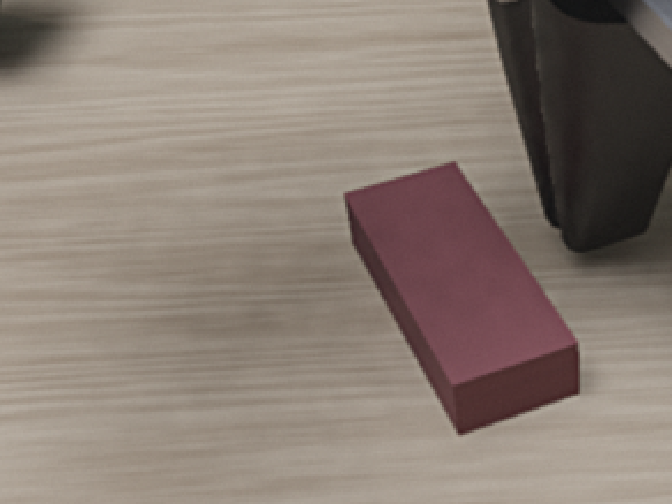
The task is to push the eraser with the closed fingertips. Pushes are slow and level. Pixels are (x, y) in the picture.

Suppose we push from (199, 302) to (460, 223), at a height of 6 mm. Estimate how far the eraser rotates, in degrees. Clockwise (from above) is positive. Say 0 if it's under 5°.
44
